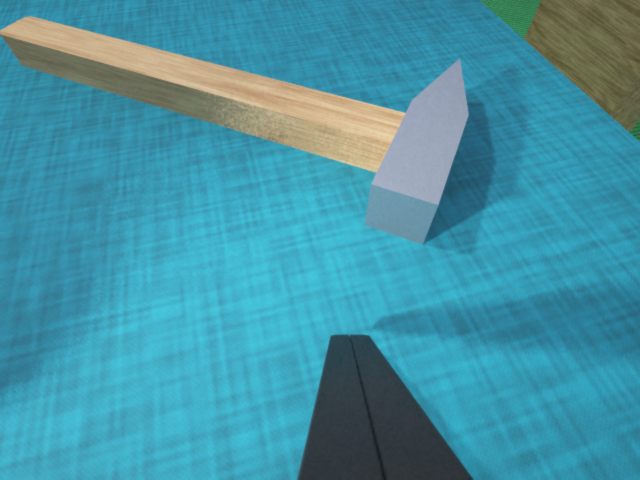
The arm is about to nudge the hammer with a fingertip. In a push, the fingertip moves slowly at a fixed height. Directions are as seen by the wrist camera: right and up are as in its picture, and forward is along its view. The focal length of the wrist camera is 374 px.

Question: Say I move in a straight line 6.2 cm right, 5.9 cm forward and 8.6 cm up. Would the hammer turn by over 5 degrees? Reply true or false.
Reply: true
